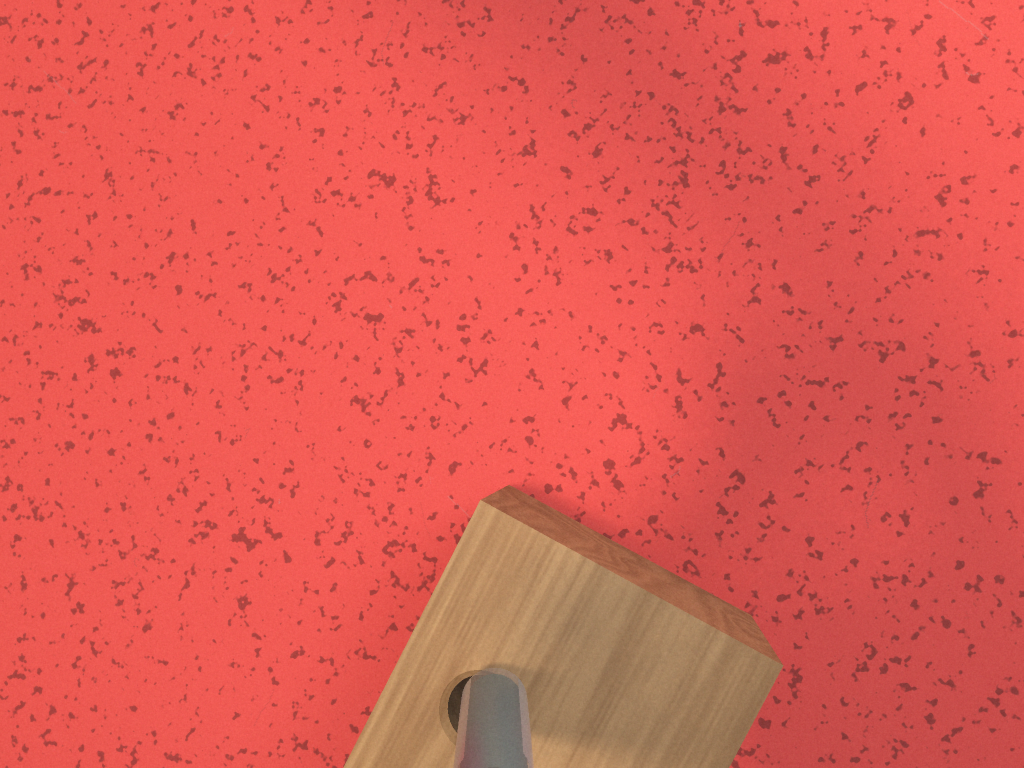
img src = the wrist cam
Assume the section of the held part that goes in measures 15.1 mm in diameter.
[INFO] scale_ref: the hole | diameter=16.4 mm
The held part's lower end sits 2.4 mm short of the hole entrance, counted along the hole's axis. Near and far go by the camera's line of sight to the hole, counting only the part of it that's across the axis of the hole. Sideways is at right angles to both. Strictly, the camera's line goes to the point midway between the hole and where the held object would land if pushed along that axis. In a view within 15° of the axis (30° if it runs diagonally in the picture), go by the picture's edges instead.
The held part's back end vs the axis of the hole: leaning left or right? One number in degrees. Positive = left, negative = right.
-10

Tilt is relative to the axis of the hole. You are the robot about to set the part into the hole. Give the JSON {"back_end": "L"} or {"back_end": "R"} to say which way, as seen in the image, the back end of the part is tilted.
{"back_end": "R"}

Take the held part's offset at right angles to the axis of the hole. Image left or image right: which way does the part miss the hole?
Image right

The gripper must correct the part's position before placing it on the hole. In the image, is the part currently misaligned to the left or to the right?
To the right

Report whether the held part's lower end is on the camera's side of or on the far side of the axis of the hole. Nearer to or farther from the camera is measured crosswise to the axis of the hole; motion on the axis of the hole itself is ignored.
Camera's side

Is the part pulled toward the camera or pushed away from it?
pulled
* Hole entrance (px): (480, 712)
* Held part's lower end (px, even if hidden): (494, 698)
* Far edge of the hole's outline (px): (464, 743)
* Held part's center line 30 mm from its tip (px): (493, 762)
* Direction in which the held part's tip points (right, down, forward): [-0.02, 0.00, 1.00]
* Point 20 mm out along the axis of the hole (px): (461, 749)
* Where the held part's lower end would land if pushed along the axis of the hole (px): (496, 695)
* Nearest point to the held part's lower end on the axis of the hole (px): (478, 716)
